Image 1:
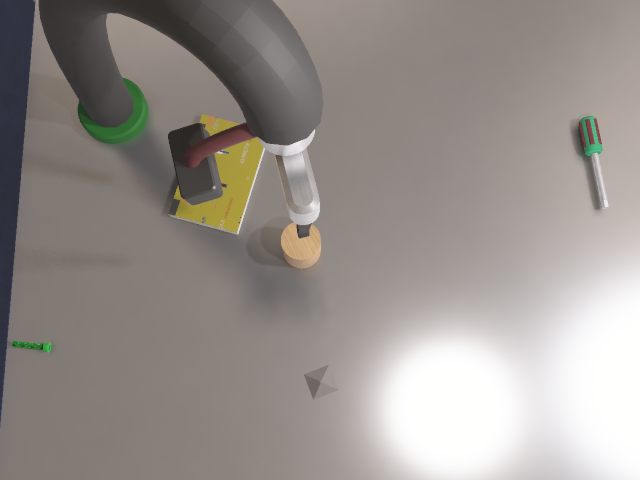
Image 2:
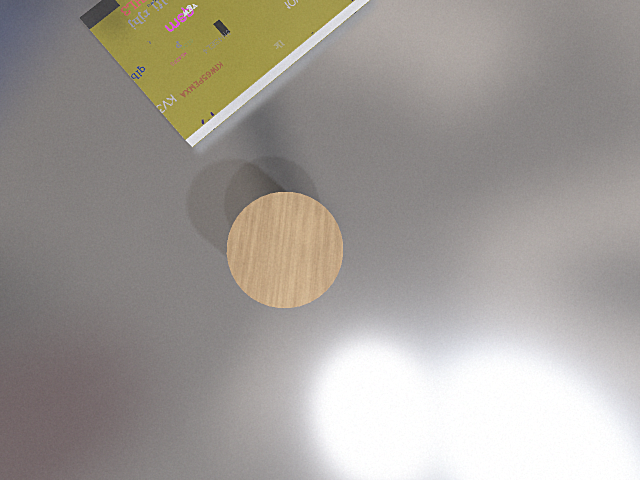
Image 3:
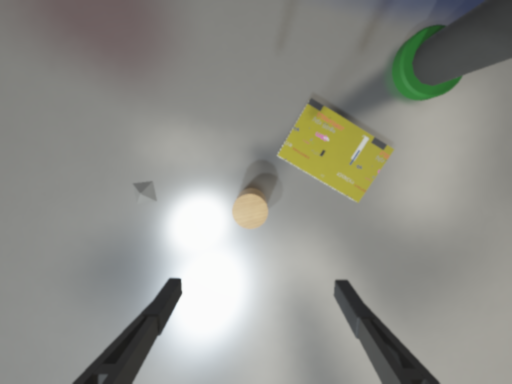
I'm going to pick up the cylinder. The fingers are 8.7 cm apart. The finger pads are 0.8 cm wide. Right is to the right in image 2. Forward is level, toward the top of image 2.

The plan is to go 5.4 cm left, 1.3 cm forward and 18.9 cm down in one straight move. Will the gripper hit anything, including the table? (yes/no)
no
